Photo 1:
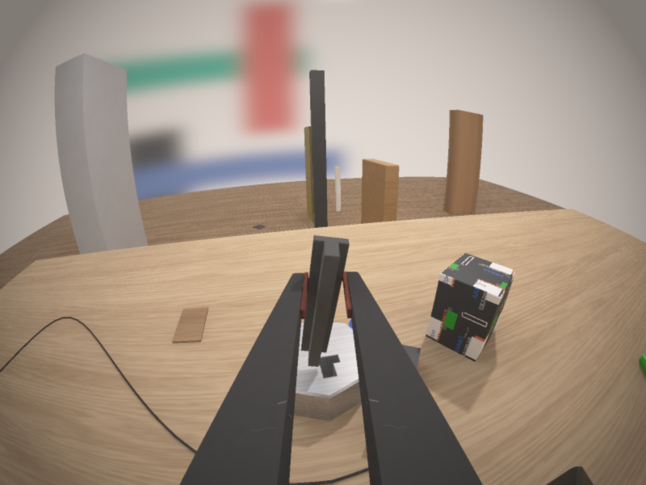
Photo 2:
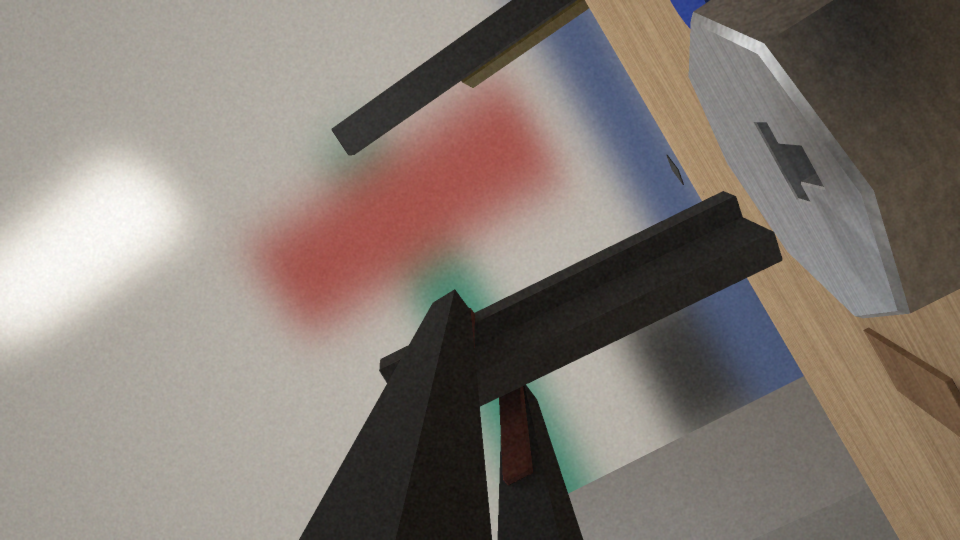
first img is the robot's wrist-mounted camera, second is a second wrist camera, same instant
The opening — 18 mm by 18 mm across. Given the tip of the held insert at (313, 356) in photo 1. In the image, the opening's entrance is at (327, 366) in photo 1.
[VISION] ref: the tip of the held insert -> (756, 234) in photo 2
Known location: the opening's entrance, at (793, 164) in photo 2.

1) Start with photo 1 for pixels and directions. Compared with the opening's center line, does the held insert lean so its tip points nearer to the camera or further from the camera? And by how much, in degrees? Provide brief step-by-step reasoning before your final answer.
Tip at (313, 356)
50 mm back along its center line: (323, 296)
If it were straight, that would be at (309, 287)
The difference has a component of 7.7 px nearer to the camera
At about 1.12 px/mm, that's 7.7 / 1.12 = 6.9 mm
Its rear end leans asin(6.9 / 50) = 8° that way, so its tip points further from the camera
So: 8° further
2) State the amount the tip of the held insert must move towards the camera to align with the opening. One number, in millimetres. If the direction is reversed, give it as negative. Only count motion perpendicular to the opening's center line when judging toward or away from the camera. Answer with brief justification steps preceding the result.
Photo 1: tip at (313, 356), opening at (327, 366)
Photo 2: tip at (756, 234), opening at (793, 164)
Let g be the gap along the axis, d the offset away from photo 1's camera, and s the offset to the right in photo 1
s ≈ -8.3 mm
In photo 1 it looks 6.5 mm out along the axis: 0.65 g + 0.76 d + 0.03 s = 6.5
In photo 2 it looks 11.9 mm out along the axis: 0.96 g + 0.24 d - 0.1 s = 11.9
Solving: g = 11.8 mm, d = -1.2 mm
So: -1.2
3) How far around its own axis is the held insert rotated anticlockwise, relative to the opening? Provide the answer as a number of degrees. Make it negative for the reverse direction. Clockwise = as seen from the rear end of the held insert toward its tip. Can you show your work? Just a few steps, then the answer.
Across its tip, its midline runs from (300, 355) to (326, 357)
Matched to the opening, that would run from (300, 357) to (326, 355)
So it's rolled about 11° clockwise
So: -11
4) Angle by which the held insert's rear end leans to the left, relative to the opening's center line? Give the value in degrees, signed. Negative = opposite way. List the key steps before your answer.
Tip at (313, 356)
50 mm back along its center line: (323, 296)
If it were straight, that would be at (309, 287)
The difference has a component of 14.0 px to the right
At about 2.04 px/mm, that's 14.0 / 2.04 = 6.9 mm
Its rear end leans asin(6.9 / 50) = 8° that way, so its tip points to the left
So: -8
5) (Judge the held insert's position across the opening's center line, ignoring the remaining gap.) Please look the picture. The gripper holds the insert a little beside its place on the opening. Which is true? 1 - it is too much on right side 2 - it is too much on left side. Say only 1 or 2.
2
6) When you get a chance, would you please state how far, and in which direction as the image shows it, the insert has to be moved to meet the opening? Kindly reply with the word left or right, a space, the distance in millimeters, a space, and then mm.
right 8.3 mm
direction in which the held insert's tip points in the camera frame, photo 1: [-0.12, 0.86, 0.50]
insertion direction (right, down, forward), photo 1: [0.02, 0.92, 0.39]
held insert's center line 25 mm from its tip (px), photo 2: (639, 290)
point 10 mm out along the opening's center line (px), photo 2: (744, 192)
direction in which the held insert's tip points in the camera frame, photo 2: [0.90, -0.44, -0.04]
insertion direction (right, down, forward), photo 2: [0.83, -0.51, -0.21]
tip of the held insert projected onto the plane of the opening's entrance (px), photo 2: (813, 201)
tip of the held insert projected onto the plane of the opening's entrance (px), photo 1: (314, 368)
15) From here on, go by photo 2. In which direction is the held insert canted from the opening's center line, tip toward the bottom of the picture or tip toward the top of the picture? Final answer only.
down
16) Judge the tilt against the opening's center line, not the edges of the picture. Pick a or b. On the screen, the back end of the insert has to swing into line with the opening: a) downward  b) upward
a
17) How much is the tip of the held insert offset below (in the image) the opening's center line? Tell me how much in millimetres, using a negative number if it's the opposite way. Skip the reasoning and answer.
+8.0
